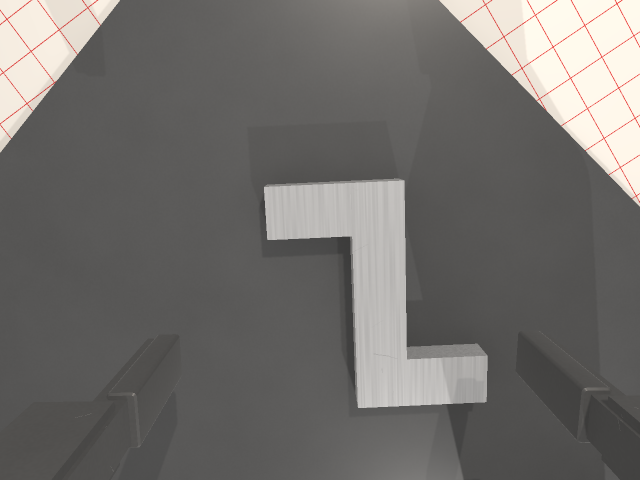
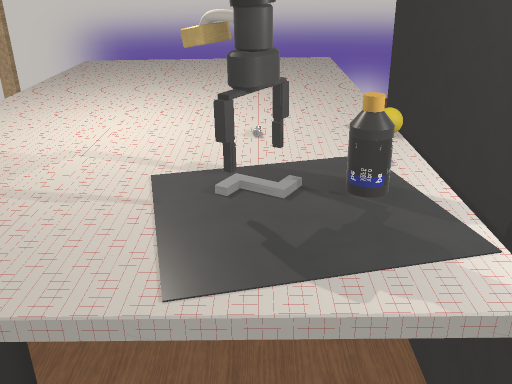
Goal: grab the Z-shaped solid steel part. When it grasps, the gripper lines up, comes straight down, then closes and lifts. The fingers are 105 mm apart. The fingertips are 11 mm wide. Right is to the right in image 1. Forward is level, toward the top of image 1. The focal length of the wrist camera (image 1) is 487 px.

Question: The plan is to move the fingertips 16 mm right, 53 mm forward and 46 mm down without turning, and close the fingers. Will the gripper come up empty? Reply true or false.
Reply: true

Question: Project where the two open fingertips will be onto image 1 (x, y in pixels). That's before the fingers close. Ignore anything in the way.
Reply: (247, 177) and (519, 175)

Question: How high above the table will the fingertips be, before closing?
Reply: 6 mm

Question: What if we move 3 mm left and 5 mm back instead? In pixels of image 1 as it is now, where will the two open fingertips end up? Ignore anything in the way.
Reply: (171, 371) and (504, 367)

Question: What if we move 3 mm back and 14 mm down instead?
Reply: (193, 346) and (498, 343)
